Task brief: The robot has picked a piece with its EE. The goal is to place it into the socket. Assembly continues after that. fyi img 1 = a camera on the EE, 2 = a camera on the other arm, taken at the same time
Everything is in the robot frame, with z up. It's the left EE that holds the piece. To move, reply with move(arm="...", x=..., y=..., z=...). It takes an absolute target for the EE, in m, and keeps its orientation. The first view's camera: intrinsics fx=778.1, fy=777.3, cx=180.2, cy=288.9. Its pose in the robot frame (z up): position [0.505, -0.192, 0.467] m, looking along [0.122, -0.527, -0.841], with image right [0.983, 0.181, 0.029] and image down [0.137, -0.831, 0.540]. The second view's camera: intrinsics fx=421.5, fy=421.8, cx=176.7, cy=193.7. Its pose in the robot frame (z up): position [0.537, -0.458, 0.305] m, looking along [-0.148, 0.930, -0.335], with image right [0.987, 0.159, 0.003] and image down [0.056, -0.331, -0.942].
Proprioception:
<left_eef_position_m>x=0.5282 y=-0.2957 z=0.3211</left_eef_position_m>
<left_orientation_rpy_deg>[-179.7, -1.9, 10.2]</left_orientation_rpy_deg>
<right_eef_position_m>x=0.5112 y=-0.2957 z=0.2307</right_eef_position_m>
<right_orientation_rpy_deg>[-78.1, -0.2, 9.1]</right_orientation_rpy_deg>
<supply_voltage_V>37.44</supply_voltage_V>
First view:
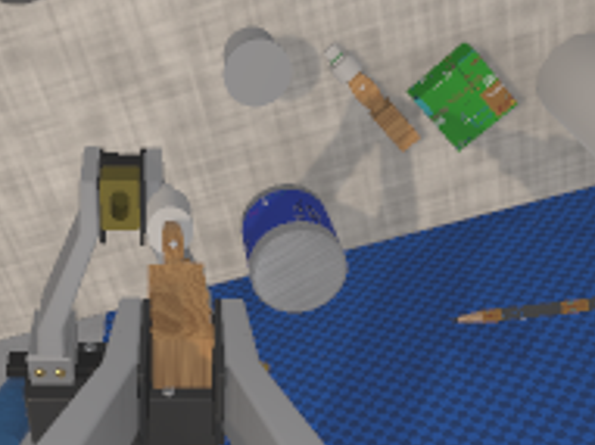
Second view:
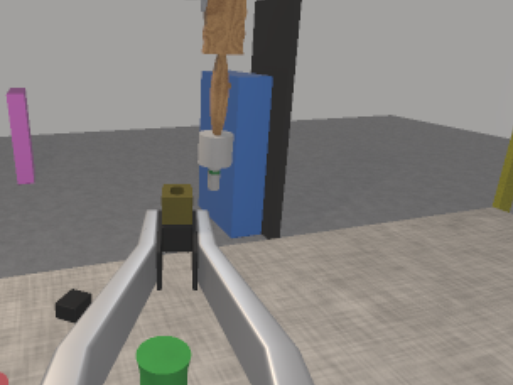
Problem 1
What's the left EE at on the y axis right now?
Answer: -0.2957 m
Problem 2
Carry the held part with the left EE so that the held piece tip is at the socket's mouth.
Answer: move(arm="left", x=0.5144, y=-0.3014, z=0.3208)
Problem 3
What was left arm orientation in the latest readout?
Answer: [-179.7, -1.9, 10.2]
